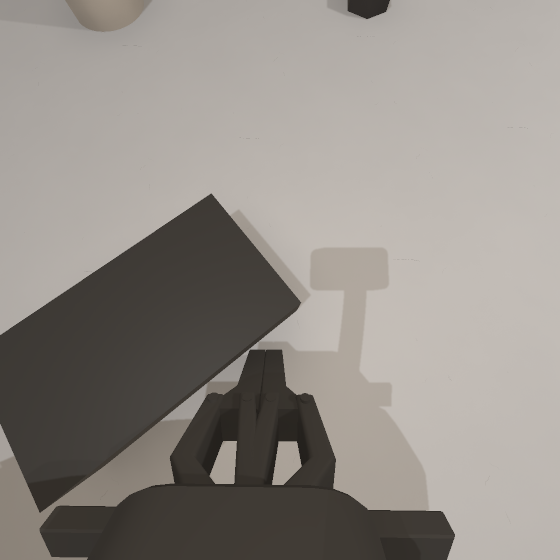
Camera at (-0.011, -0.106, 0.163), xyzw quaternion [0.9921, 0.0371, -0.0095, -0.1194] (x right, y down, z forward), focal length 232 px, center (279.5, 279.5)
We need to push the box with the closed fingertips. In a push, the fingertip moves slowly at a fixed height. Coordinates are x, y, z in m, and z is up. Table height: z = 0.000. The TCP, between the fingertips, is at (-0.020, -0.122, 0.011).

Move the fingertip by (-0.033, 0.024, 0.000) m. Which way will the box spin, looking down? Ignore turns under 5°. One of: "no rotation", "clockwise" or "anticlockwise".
anticlockwise

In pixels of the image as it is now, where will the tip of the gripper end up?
(219, 318)

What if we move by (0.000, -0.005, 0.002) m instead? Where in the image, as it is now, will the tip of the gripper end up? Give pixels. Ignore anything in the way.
(265, 370)

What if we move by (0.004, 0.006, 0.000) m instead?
(274, 352)

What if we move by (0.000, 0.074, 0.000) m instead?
(275, 249)
